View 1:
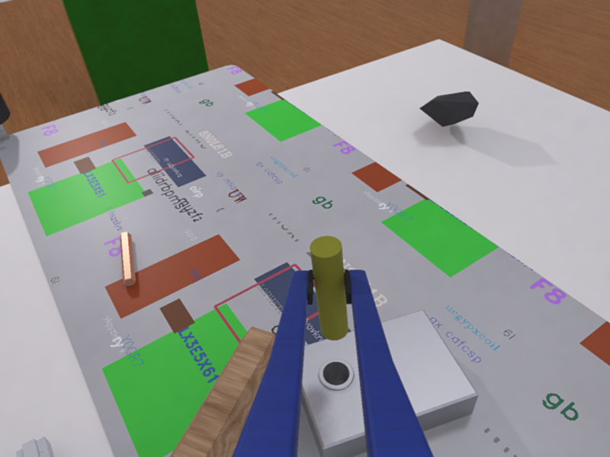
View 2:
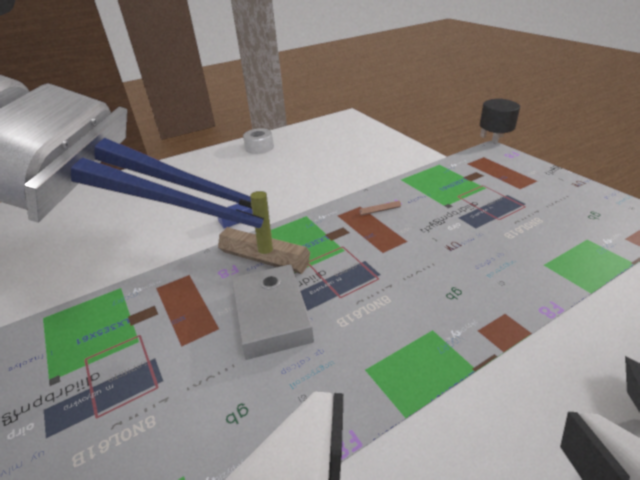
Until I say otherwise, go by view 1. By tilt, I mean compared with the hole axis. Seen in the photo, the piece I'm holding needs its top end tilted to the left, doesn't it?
No
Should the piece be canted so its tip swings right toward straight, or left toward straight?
Left
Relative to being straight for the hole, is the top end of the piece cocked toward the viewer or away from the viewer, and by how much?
Away from the viewer, 2.0°
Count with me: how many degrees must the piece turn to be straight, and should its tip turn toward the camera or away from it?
2.0 degrees, away from the camera.
